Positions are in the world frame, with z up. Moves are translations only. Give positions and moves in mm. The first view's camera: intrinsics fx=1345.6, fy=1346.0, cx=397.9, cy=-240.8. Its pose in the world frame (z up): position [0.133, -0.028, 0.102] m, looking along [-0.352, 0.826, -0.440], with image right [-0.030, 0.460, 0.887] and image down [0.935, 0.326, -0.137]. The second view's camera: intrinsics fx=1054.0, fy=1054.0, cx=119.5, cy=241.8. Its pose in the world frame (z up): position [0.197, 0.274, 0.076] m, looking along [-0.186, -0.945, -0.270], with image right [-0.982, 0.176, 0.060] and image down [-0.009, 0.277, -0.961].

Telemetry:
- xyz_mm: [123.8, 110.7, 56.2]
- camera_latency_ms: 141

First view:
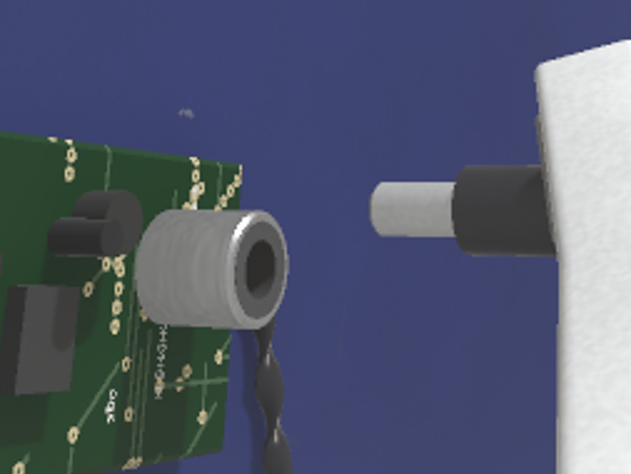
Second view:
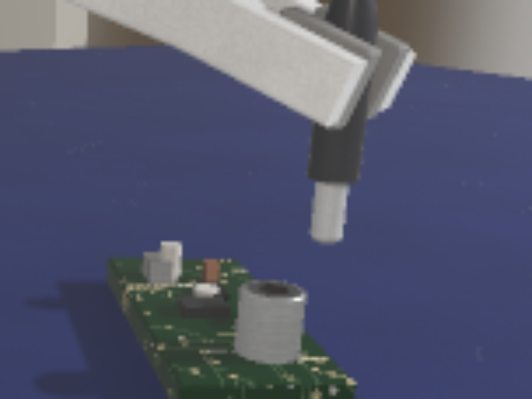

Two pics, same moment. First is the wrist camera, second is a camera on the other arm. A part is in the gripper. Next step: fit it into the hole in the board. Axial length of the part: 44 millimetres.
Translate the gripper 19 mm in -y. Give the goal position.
[123.8, 91.7, 56.2]
